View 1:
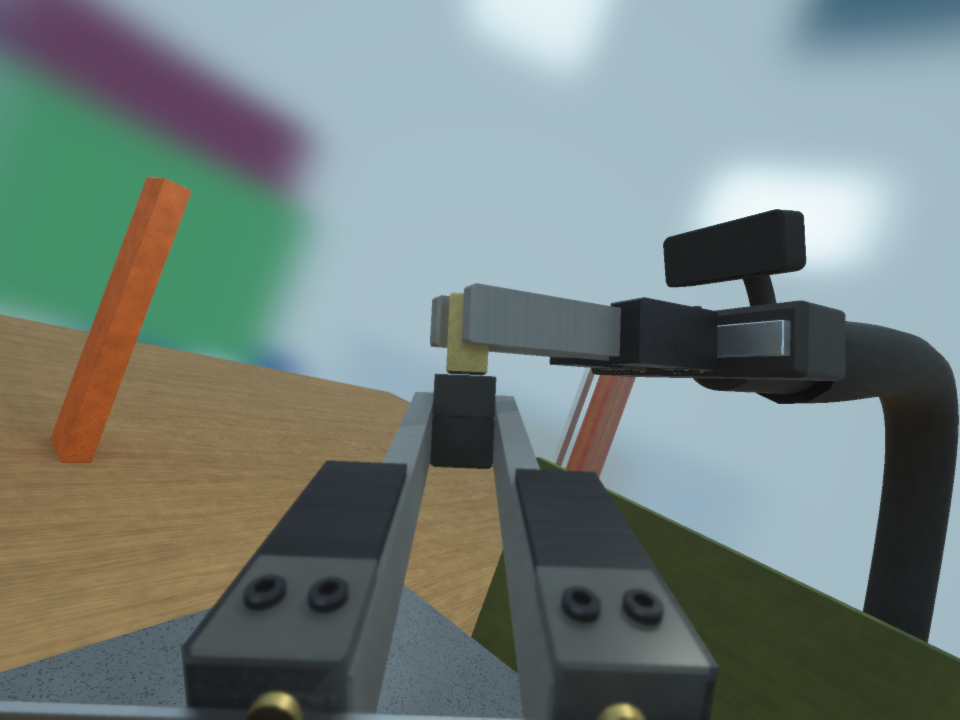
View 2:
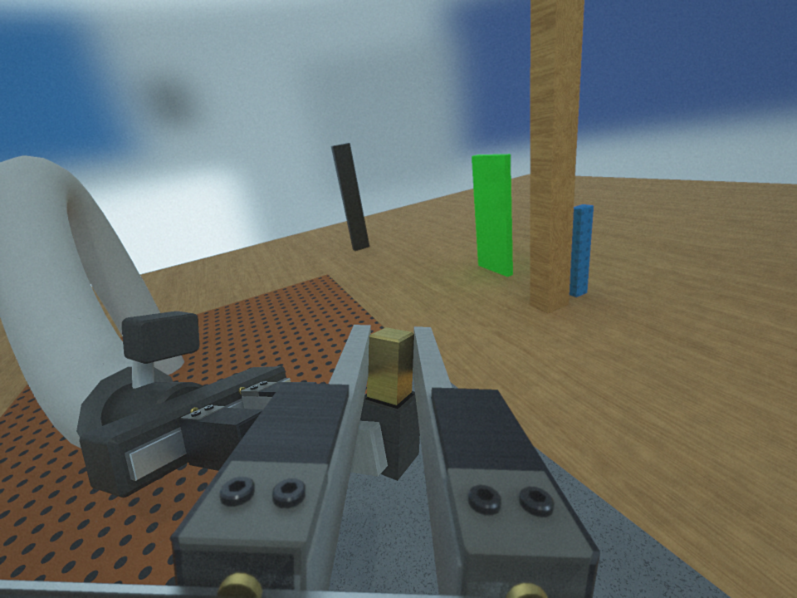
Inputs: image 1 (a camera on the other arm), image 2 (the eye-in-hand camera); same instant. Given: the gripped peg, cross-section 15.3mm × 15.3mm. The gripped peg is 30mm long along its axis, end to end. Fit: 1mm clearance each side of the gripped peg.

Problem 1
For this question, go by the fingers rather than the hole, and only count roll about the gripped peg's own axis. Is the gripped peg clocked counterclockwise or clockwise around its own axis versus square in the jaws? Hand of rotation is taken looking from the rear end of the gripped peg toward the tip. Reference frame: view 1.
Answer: clockwise
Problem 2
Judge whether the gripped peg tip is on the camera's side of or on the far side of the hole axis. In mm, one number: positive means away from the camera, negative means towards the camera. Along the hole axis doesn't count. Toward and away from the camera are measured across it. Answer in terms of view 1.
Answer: 0
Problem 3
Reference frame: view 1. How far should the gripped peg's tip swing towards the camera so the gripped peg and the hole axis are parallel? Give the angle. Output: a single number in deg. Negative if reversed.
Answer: -0.1
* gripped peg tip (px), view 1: x=466, y=374
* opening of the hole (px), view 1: x=465, y=375
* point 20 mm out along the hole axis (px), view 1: x=467, y=323
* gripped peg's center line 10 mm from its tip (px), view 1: x=467, y=348
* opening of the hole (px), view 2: x=390, y=396
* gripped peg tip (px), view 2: x=389, y=396
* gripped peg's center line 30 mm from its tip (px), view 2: x=391, y=333
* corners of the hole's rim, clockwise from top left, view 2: x=364, y=399, x=383, y=385, x=414, y=393, x=397, y=409
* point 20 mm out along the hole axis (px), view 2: x=391, y=355
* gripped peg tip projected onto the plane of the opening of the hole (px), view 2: x=389, y=396
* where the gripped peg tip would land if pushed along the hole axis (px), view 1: x=466, y=375
